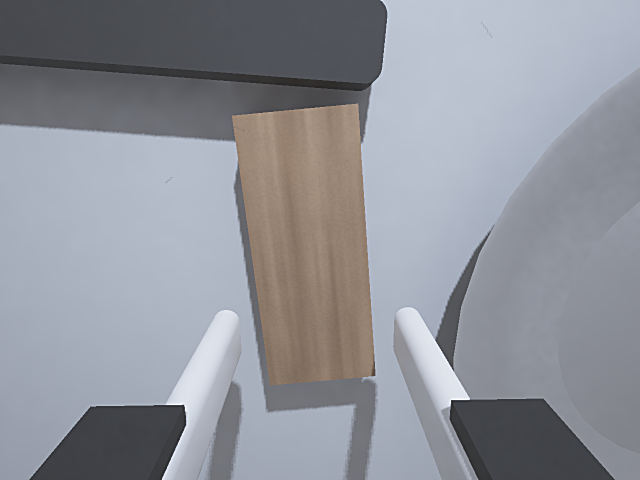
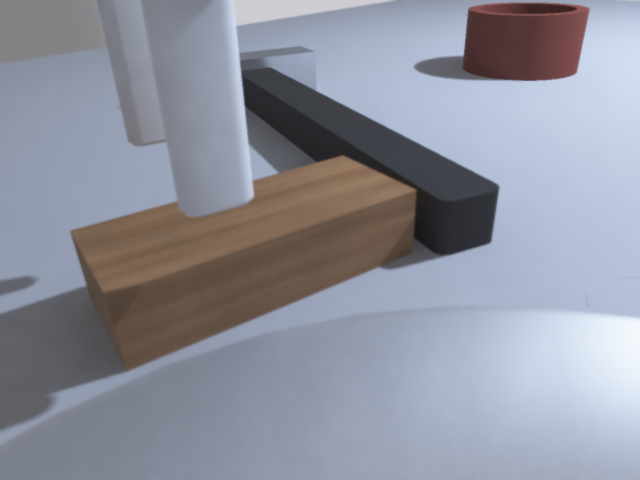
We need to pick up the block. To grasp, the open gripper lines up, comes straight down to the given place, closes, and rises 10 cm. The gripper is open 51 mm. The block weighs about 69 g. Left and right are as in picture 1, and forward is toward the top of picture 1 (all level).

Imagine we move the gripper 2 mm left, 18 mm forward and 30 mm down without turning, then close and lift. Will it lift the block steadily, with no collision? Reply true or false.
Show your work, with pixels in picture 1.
Open fingertips: (248, 256) and (375, 254)
Their height above the table: 15 mm
Way in: clear.
The fingers overlap it by 11 mm from their tips.
Width at the pads: 43 mm
Once gripped, the pads press on it about 5° from head-on.
Weight: about 69 g
Center of mass: (310, 248), 2 mm horizontally from the middle of where it's gripped
The pads can hold that.
Answer: true

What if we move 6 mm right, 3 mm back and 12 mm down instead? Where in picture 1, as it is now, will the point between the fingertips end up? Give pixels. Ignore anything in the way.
(333, 324)

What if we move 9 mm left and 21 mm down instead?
(292, 306)
